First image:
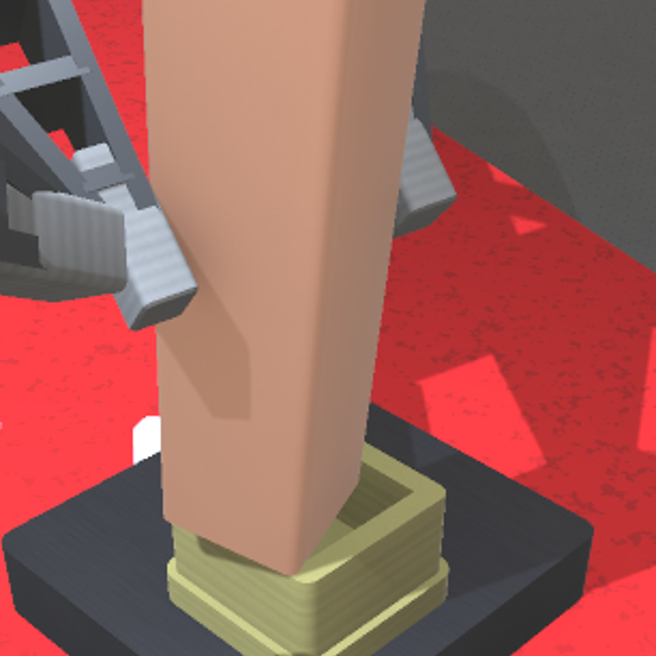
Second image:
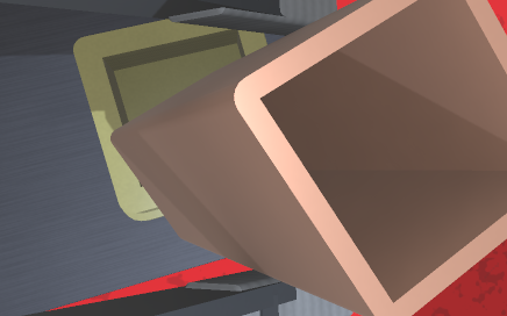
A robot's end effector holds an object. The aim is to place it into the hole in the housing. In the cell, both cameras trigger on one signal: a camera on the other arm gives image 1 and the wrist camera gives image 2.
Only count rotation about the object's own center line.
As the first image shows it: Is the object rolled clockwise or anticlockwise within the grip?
anticlockwise
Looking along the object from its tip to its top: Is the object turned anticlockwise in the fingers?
no
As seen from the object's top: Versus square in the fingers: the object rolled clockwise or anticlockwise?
anticlockwise
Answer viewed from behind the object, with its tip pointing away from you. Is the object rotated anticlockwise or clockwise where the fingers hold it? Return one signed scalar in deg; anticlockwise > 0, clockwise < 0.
30
